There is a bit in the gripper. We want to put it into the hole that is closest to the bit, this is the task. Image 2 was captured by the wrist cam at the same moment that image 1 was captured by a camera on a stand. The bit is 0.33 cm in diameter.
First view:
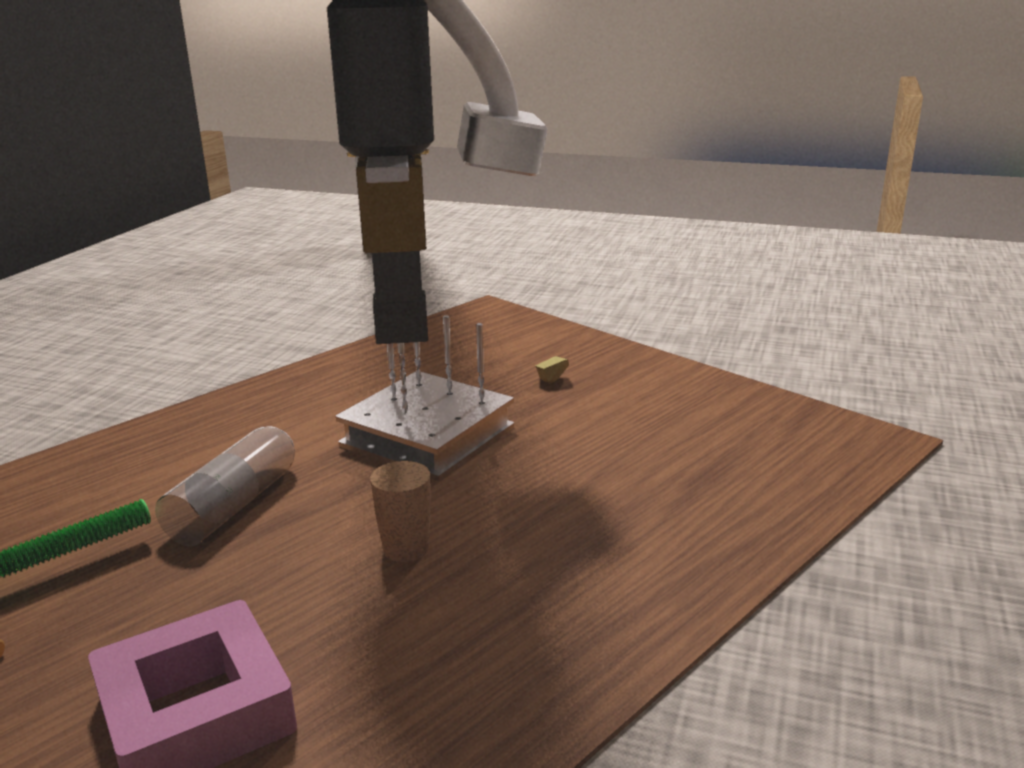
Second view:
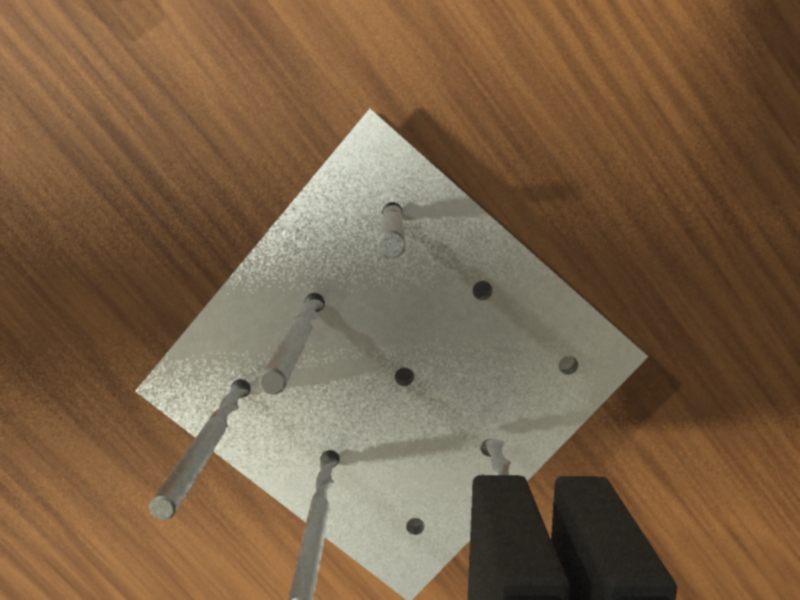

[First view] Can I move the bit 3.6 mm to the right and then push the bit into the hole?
No. That move goes the wrong way. Shift the bit 3.6 mm to the left. Then push it straight in.
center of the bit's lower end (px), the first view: [405, 413]
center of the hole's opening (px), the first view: [398, 424]
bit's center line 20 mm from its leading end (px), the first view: [402, 377]
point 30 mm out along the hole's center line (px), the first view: [394, 370]
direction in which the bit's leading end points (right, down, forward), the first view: [0.01, 0.92, 0.40]
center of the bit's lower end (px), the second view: [495, 443]
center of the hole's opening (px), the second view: [490, 447]
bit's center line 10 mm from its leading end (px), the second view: [502, 467]
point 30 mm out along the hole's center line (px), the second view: [517, 531]
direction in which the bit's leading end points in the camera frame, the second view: [0.01, -0.20, 0.98]
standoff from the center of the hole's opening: 6.1 mm
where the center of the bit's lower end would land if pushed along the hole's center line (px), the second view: [490, 429]
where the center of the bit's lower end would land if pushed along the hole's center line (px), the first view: [406, 424]
